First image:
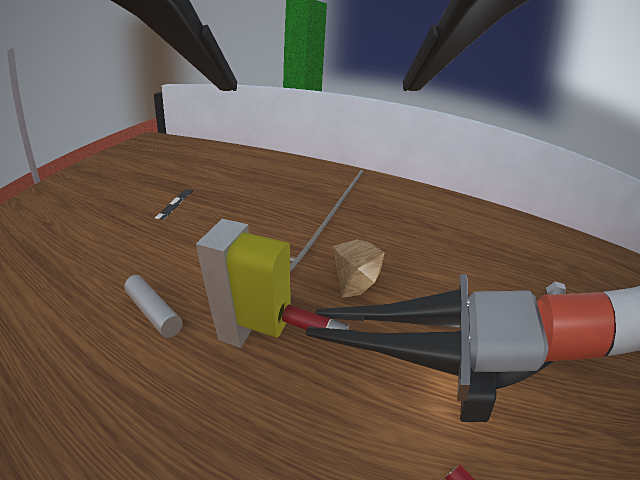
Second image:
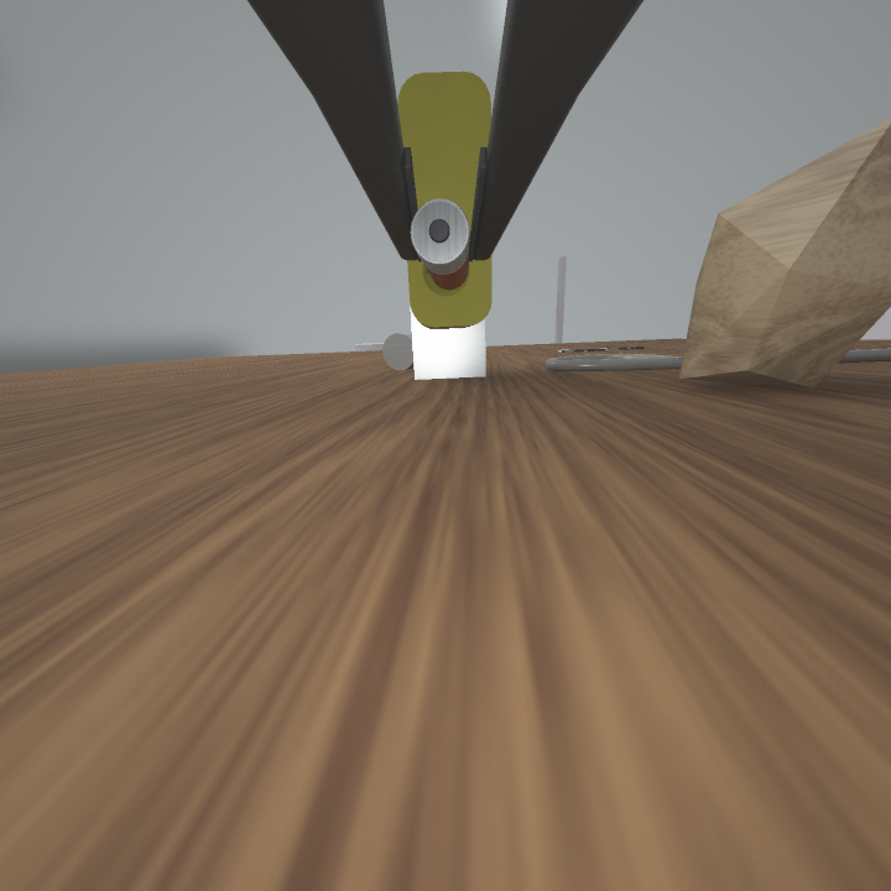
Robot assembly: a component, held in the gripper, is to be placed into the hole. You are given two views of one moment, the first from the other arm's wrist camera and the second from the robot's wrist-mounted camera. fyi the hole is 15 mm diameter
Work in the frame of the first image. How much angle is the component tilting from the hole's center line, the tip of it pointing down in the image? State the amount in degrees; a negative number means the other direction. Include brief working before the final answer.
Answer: Tip at (285, 312)
30 mm back along its center line: (321, 325)
If it were straight, that would be at (322, 323)
The difference has a component of 2.7 px down in the image
At about 1.3 px/mm, that's 2.7 / 1.3 = 2.1 mm
Its rear end leans asin(2.1 / 30) = 4° that way, so its tip points up in the image
=> -4

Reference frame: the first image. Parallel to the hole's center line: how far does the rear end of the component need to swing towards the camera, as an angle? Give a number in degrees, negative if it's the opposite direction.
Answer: -3

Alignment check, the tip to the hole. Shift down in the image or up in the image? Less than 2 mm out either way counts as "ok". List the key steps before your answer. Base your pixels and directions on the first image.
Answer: Tip at (285, 312), hole at (282, 313)
Gap along the axis ≈ 2.5 mm
Pushed straight in, it lands at (282, 312)
Its miss has a component of 1.1 px up in the image
Scale that way ≈ 1.27 px/mm
Offset = 1.1 / 1.27 = 0.9 mm
=> ok
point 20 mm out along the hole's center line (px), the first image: (306, 319)
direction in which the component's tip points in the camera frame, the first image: [-0.92, -0.26, 0.28]
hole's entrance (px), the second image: (446, 270)
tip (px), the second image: (449, 269)
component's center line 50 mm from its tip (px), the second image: (439, 231)
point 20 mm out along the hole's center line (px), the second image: (448, 259)
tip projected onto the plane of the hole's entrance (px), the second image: (449, 270)

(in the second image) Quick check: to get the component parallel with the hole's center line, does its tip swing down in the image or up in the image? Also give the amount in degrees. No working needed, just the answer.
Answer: 0°
